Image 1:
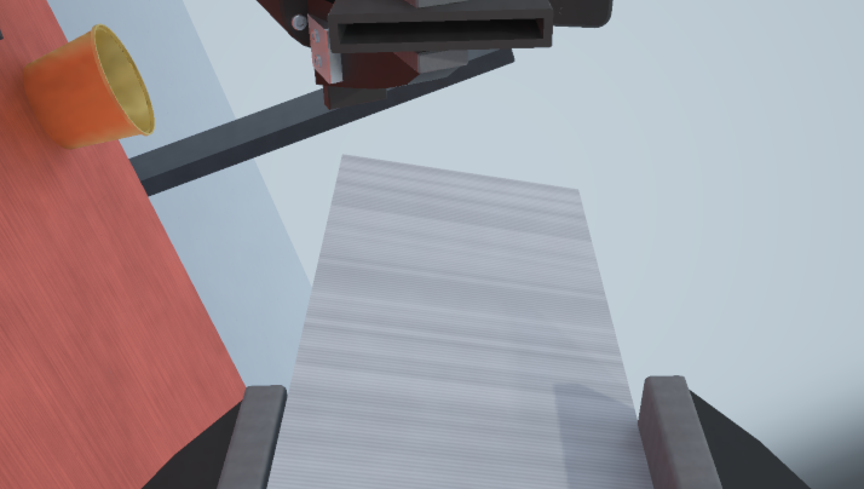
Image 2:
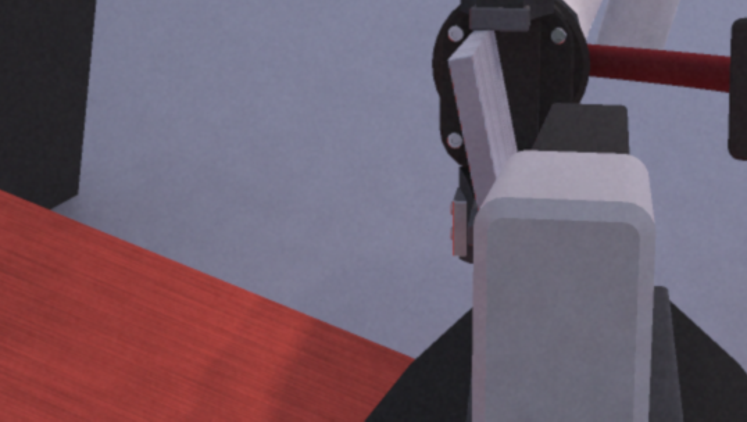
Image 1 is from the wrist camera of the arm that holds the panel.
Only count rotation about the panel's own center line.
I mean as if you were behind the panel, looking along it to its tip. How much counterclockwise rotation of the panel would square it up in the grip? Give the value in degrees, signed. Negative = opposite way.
+11.5
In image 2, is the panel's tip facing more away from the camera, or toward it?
toward
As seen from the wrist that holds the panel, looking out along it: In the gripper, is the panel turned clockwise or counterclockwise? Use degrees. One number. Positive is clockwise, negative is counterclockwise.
+11.5
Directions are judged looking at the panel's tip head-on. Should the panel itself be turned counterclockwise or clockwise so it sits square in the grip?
clockwise
